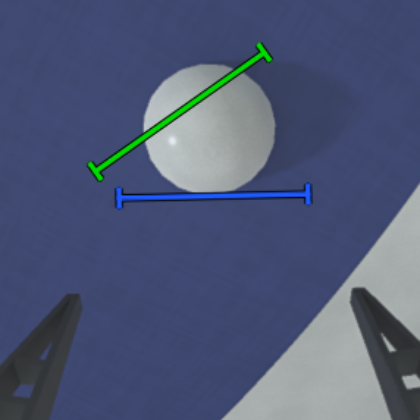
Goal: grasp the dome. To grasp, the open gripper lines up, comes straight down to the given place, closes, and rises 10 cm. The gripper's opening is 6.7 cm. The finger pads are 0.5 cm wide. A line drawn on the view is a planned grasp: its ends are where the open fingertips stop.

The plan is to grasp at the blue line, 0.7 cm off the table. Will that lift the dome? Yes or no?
No
